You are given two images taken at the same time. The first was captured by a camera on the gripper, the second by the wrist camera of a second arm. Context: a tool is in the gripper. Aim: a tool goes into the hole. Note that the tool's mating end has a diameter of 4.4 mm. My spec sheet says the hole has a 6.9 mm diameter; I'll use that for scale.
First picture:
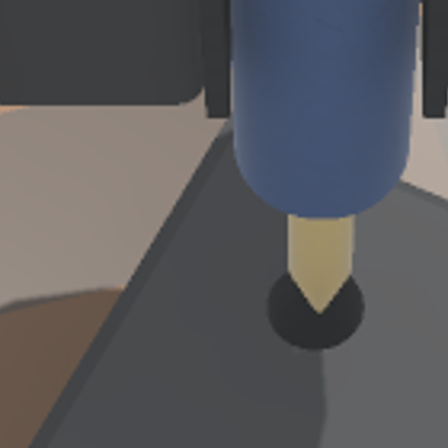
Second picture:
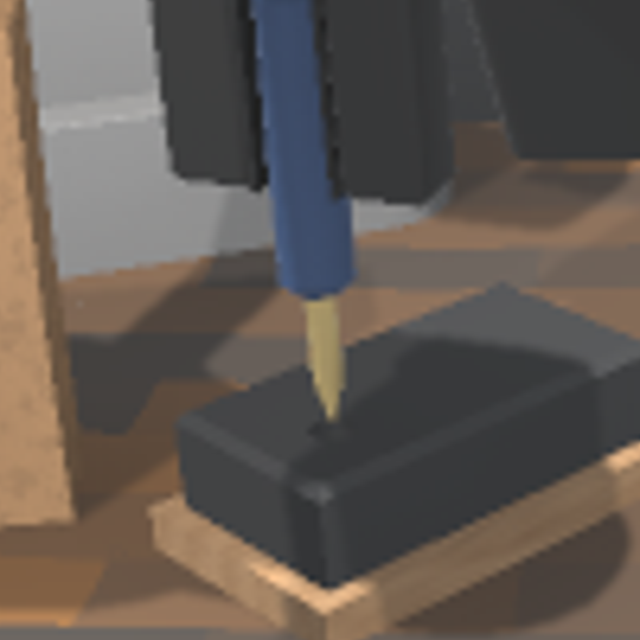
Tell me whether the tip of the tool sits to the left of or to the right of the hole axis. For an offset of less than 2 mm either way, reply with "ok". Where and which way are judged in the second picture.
ok

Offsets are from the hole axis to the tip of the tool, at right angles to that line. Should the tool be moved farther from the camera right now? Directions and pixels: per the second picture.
No
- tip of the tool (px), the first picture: [319, 308]
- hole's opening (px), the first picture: [315, 306]
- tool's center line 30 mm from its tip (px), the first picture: [323, 73]
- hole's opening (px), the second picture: [332, 429]
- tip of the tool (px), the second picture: [332, 419]
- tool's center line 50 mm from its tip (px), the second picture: [300, 83]
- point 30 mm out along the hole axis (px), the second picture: [314, 232]
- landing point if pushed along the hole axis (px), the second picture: [333, 426]
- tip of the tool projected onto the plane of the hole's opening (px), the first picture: [319, 315]

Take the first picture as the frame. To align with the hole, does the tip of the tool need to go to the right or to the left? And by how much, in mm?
0 mm
